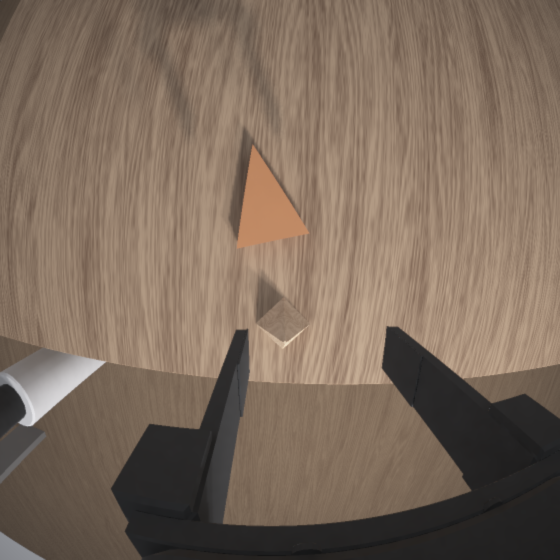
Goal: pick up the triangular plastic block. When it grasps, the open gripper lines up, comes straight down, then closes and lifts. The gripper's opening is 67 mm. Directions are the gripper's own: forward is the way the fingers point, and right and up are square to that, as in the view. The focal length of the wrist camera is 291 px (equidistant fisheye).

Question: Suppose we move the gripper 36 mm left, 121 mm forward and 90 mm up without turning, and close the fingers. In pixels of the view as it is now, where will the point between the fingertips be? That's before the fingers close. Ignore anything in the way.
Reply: (257, 193)

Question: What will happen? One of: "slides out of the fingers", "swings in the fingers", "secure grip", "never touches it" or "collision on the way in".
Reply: secure grip

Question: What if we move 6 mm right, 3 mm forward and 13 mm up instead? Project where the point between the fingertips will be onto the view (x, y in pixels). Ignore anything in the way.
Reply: (332, 323)

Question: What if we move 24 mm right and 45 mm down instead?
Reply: (356, 421)

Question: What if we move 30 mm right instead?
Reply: (377, 348)

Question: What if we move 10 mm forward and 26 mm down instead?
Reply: (313, 387)
